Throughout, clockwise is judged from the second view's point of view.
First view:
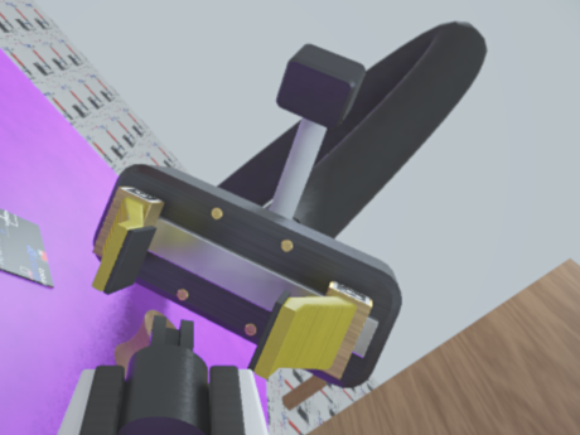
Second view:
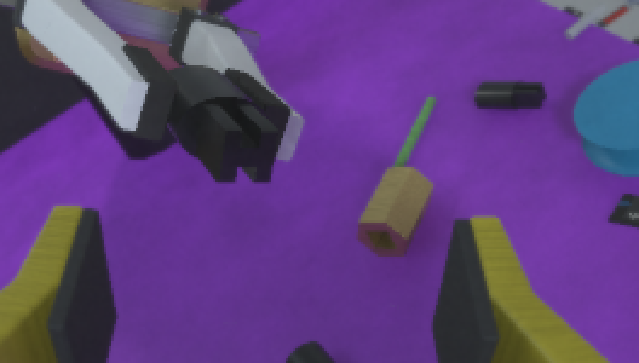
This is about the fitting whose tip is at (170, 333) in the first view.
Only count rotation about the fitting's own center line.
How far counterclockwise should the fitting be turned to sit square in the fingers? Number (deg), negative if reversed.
-10.2
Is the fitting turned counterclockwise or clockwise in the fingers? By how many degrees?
Counterclockwise, 10.2°
